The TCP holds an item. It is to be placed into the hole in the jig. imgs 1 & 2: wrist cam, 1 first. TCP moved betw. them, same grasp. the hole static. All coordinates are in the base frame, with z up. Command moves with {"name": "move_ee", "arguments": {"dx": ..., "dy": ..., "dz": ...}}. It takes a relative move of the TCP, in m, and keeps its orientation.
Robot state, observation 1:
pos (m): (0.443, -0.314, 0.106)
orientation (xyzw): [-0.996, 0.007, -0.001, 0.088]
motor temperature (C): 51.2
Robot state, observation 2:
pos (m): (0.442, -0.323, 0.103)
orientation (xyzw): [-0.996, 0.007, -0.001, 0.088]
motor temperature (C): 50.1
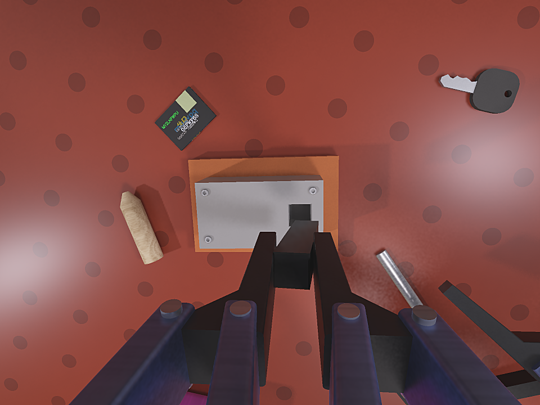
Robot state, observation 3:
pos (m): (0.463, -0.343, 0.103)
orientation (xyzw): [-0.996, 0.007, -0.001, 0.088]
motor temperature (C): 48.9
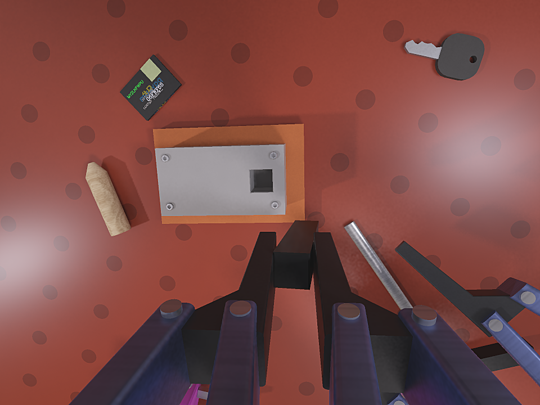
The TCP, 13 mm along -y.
{"name": "move_ee", "arguments": {"dx": 0.000, "dy": -0.013, "dz": 0.000}}

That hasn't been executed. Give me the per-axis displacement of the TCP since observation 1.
(0.020, -0.029, -0.003)
